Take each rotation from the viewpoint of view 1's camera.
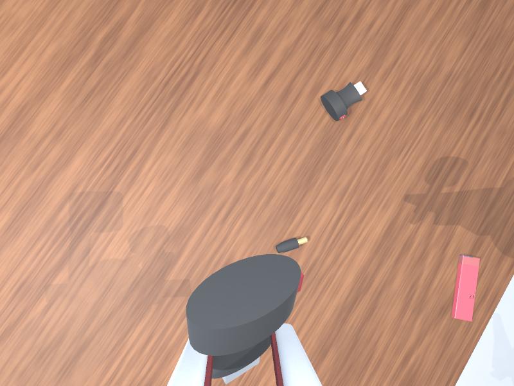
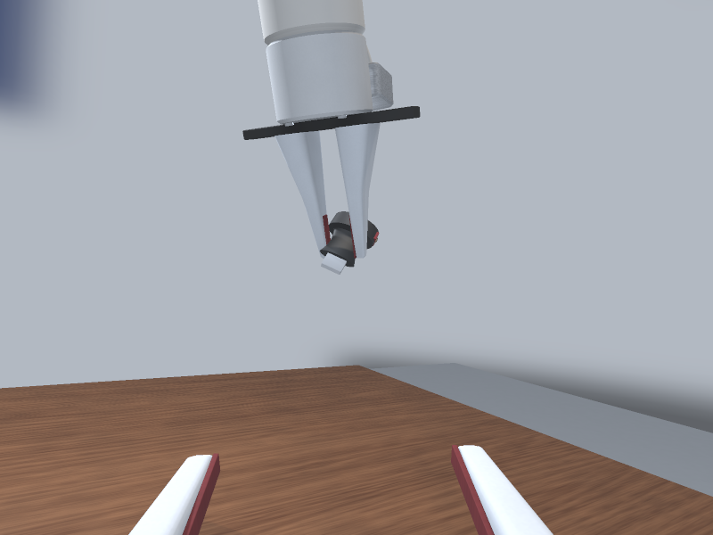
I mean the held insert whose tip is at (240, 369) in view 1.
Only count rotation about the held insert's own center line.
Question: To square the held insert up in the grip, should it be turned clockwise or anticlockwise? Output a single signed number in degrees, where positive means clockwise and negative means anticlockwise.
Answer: 31
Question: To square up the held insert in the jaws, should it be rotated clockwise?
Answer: yes
